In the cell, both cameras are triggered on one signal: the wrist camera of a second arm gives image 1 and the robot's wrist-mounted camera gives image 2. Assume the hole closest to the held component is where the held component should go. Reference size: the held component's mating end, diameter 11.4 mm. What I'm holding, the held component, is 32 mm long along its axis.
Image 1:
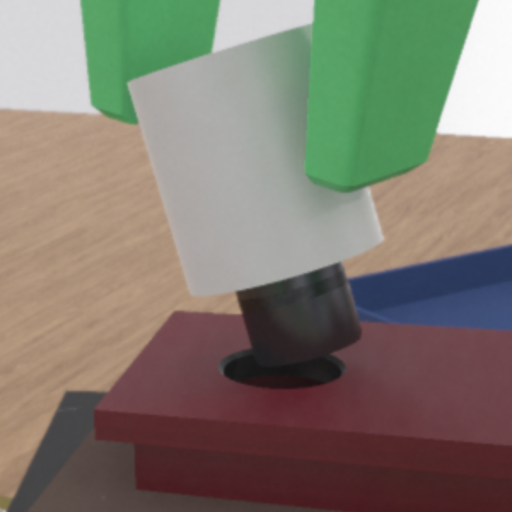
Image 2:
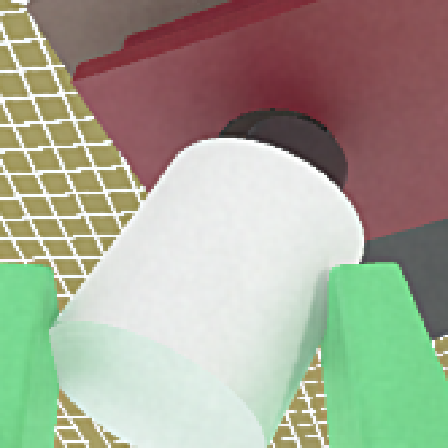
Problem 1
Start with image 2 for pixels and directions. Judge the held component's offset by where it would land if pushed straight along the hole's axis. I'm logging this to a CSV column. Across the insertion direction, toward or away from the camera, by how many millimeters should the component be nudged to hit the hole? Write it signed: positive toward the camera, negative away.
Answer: -1.8

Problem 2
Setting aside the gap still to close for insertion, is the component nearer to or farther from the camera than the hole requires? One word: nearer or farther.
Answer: nearer

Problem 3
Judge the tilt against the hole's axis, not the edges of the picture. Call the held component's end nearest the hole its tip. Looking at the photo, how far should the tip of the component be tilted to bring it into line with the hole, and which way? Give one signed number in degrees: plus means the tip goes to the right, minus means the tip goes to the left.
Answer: -18°

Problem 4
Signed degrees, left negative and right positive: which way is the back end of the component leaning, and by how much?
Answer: -18°

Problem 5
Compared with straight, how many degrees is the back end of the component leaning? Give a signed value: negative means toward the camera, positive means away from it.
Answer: +3°

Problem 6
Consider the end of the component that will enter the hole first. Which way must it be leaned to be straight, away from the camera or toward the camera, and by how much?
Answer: Away from the camera, 3°

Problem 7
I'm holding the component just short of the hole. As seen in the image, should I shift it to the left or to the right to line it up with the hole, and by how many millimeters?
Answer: To the left, 2.2 mm
